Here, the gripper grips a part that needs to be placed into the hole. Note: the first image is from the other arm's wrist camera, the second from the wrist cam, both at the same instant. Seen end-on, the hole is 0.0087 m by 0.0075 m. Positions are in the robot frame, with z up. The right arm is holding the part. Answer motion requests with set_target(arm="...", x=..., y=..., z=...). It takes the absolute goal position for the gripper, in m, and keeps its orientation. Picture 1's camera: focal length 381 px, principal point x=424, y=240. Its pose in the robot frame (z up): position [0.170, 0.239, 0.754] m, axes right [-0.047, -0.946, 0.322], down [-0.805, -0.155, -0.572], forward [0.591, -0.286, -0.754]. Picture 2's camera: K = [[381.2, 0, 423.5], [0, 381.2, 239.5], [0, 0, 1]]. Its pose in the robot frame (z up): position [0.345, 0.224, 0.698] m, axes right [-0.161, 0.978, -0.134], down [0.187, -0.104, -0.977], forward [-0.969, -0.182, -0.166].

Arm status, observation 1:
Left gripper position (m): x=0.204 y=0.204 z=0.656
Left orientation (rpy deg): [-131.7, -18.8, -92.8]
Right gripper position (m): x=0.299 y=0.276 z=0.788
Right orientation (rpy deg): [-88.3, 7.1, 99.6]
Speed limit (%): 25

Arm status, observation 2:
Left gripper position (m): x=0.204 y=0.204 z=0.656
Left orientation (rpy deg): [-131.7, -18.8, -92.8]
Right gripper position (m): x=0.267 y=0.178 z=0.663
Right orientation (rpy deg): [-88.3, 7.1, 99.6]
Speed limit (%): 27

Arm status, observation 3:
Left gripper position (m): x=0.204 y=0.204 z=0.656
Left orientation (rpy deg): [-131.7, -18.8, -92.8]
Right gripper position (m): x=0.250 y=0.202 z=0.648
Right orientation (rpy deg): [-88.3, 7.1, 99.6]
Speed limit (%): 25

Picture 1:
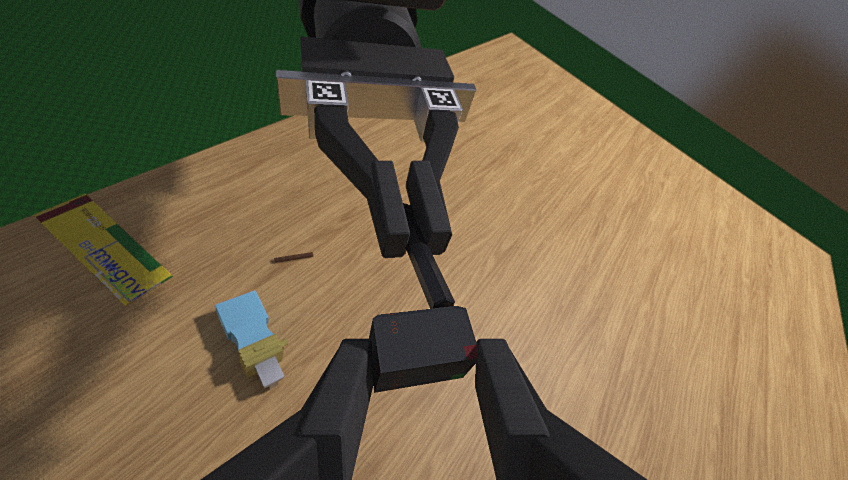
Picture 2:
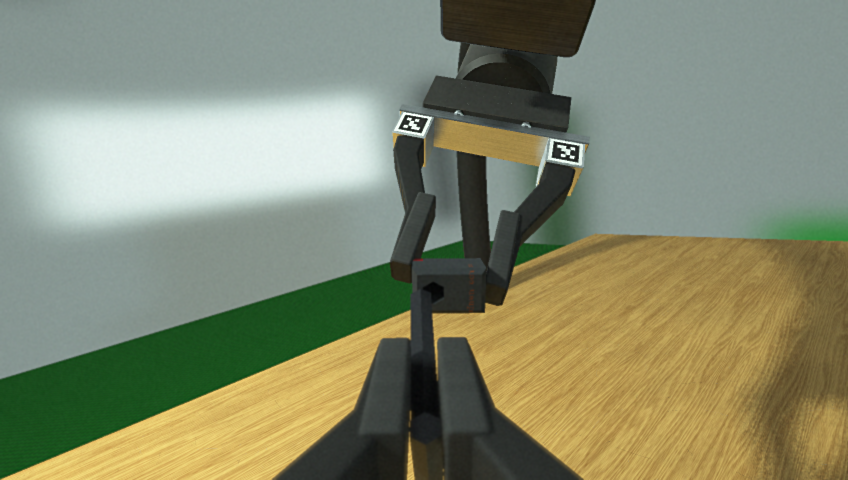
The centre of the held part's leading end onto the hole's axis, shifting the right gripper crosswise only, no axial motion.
set_target(arm="right", x=0.249, y=0.206, z=0.648)
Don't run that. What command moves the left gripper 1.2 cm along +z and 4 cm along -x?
set_target(arm="left", x=0.164, y=0.204, z=0.668)
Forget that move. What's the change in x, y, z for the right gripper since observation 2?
x=-0.017 y=0.024 z=-0.015
